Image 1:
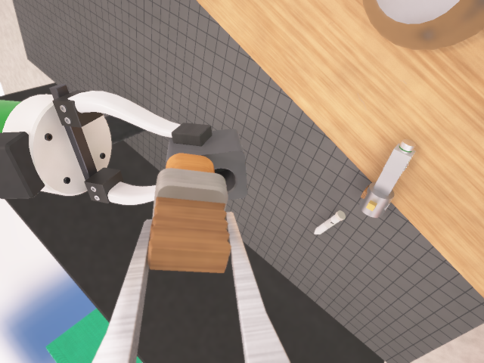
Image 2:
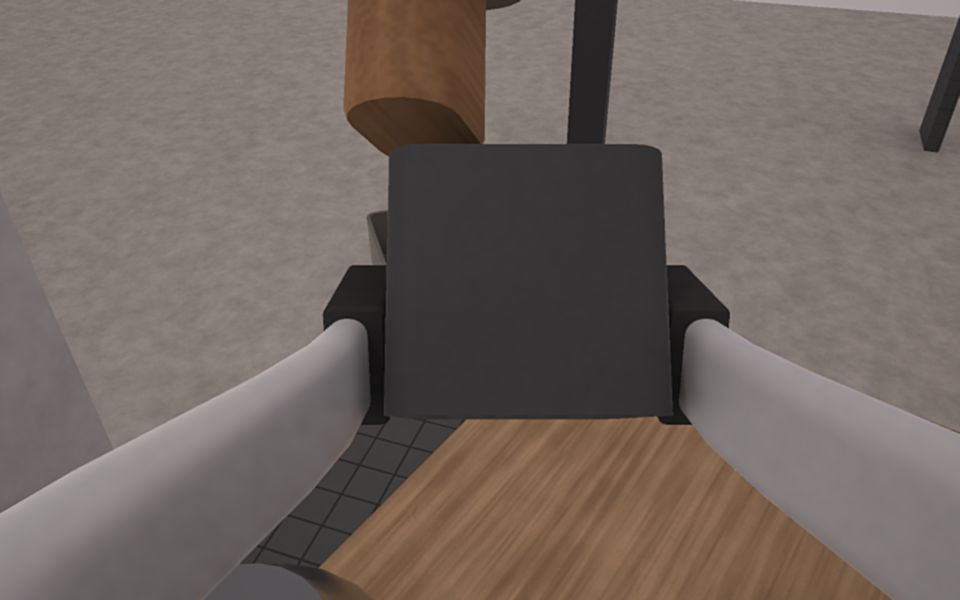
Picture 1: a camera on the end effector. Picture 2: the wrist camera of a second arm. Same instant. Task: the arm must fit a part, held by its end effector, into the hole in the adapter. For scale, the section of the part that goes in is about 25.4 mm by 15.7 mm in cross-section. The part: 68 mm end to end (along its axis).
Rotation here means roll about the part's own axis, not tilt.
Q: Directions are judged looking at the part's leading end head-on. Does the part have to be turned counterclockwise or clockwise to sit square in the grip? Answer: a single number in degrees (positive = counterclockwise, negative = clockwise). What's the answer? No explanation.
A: -13

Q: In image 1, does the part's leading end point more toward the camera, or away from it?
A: away

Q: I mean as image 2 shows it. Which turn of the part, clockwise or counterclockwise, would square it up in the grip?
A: clockwise

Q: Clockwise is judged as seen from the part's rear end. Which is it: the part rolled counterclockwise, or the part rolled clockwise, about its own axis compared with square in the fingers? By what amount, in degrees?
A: 13 degrees clockwise

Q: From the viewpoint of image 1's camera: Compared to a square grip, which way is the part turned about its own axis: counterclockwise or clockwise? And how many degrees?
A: 13 degrees clockwise
